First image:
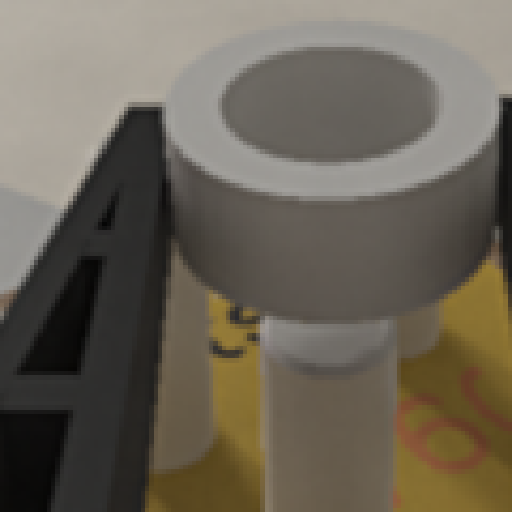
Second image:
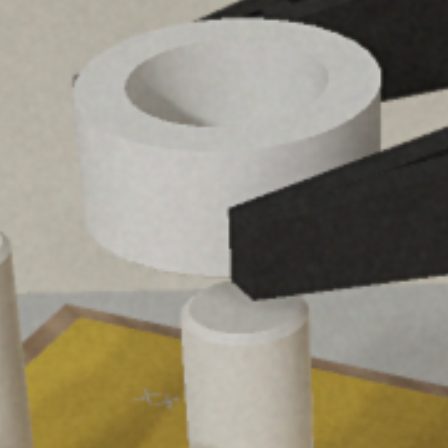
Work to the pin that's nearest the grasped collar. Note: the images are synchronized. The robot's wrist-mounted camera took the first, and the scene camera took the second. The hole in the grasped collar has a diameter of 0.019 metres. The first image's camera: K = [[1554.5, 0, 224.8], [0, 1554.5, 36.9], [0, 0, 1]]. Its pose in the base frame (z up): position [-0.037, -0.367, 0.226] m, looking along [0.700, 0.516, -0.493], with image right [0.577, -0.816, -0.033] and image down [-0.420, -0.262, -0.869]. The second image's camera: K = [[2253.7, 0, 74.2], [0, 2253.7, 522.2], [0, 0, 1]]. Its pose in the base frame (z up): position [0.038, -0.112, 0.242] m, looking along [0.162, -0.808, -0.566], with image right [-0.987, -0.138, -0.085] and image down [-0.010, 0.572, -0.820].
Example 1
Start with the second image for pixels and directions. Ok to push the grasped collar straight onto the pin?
Yes. It's lined up and straight, so slide it straight on.
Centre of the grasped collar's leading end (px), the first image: (333, 223)
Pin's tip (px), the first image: (328, 324)
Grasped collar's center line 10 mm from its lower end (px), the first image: (331, 129)
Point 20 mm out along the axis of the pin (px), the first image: (328, 144)
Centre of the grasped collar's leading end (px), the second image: (231, 204)
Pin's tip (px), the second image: (244, 305)
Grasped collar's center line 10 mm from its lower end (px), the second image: (227, 109)
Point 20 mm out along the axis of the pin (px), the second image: (235, 120)
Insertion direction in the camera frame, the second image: [0.08, 0.82, 0.57]
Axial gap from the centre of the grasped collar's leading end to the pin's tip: 11.1 mm
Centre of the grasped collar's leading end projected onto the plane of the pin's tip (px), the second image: (236, 305)
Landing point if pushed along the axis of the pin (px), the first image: (333, 319)
